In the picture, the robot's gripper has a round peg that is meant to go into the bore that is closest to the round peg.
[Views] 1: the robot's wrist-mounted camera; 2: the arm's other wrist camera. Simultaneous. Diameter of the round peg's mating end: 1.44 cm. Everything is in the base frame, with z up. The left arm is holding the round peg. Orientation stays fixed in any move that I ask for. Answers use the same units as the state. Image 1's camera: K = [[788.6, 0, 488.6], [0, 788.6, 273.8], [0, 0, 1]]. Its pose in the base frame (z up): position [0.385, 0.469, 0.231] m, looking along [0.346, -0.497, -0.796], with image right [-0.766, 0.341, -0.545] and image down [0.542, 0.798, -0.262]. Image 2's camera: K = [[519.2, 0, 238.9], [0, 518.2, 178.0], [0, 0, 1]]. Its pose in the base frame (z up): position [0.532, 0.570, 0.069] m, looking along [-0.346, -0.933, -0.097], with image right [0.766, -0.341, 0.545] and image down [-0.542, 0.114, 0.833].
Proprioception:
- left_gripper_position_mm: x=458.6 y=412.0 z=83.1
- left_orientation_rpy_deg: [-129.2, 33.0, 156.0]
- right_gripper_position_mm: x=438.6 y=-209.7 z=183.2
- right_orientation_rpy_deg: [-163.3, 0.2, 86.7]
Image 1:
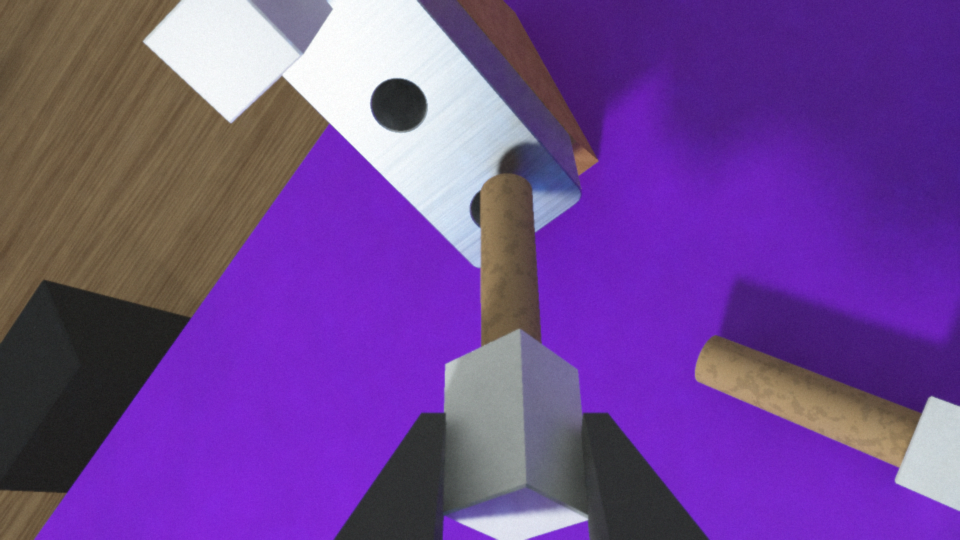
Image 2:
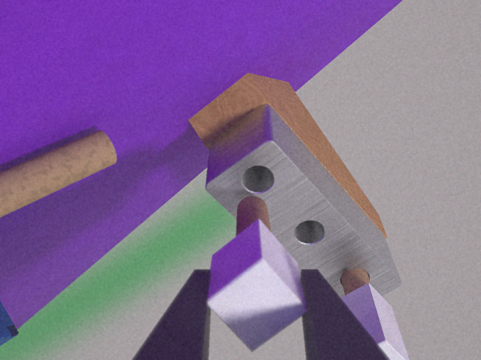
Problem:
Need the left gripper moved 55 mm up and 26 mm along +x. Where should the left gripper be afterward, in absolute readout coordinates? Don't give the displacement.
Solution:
x=484.6 y=412.0 z=138.1
